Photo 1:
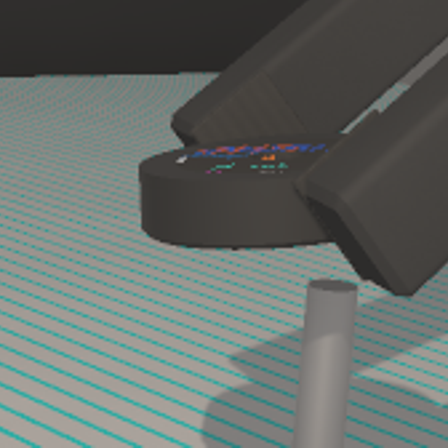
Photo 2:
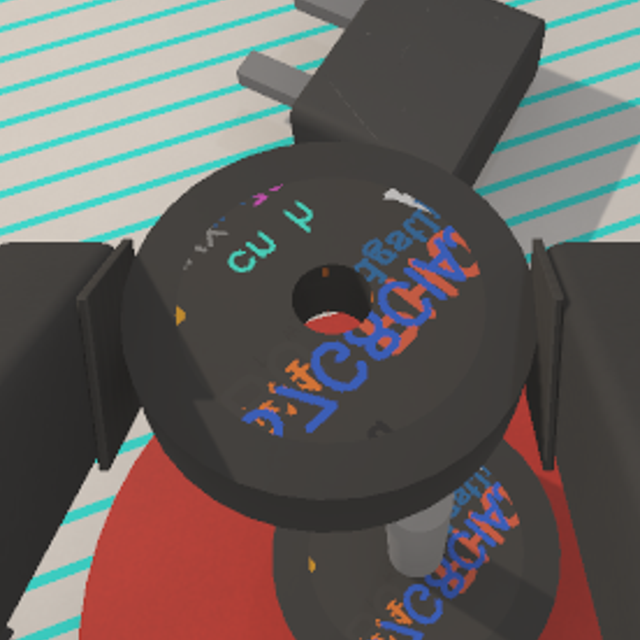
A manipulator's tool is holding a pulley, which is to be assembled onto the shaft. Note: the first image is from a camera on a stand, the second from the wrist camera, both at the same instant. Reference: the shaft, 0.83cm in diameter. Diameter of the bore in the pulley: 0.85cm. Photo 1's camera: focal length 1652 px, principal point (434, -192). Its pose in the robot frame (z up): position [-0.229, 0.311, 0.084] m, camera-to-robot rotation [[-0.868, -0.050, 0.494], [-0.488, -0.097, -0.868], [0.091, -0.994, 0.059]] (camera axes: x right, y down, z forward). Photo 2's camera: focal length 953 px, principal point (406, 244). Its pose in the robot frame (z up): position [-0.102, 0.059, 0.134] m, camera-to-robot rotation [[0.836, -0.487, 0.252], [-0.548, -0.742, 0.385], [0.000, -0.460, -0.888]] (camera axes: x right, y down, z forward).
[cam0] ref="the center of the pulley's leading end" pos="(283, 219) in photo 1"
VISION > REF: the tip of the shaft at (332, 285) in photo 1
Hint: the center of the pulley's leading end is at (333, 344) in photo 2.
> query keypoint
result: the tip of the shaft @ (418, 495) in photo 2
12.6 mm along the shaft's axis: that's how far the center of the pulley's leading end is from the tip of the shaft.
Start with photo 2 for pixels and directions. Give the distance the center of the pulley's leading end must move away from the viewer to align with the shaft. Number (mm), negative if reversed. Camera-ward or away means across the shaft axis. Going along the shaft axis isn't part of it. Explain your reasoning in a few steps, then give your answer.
Photo 2: bottom at (333, 344), shaft at (418, 495)
Photo 1: bottom at (283, 219), shaft at (332, 285)
Let g be the gap along the axis, d the offset away from photo 2's camera, and s the offset to the right in photo 2
s ≈ -8.1 mm
In photo 2 it looks 15.8 mm out along the axis: 0.22 g + 0.96 d + 0.16 s = 15.8
In photo 1 it looks 9.0 mm out along the axis: 0.97 g - 0.12 d + 0.19 s = 9.0
Solving: g = 12.7 mm, d = 14.9 mm
So: -14.9
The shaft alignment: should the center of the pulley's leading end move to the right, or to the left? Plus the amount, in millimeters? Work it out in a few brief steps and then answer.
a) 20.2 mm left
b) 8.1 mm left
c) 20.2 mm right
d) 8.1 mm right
Bottom at (333, 344), shaft at (418, 495)
Gap along the axis ≈ 12.6 mm
Pushed straight on, it lands at (340, 382)
Its miss has a component of 67.6 px to the left
Scale that way ≈ 8.3 px/mm
Offset = 67.6 / 8.3 = 8.1 mm
So: d
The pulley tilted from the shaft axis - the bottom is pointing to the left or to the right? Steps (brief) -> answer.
Bottom at (333, 344)
10 mm back along its center line: (332, 297)
If it were straight, that would be at (326, 309)
The difference has a component of 6.9 px to the right
At about 9.71 px/mm, that's 6.9 / 9.71 = 0.7 mm
Its tail end leans asin(0.7 / 10) = 4° that way, so its bottom points to the left
So: Left
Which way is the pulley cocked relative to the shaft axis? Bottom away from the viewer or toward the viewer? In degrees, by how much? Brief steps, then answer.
Bottom at (333, 344)
10 mm back along its center line: (332, 297)
If it were straight, that would be at (326, 309)
The difference has a component of 11.3 px away from the viewer
At about 8.87 px/mm, that's 11.3 / 8.87 = 1.3 mm
Its tail end leans asin(1.3 / 10) = 7° that way, so its bottom points toward the viewer
So: Toward, 7°
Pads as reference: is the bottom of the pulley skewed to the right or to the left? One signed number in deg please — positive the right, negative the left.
-3
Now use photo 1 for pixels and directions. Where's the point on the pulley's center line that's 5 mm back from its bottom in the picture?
(281, 186)
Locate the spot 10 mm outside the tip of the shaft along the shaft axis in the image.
(338, 223)
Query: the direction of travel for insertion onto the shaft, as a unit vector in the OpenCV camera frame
[-0.09, 0.99, -0.06]
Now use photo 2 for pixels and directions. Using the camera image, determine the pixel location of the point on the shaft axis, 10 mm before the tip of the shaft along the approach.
(419, 474)
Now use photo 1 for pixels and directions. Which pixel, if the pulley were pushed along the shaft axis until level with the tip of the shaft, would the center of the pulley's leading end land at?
(275, 303)
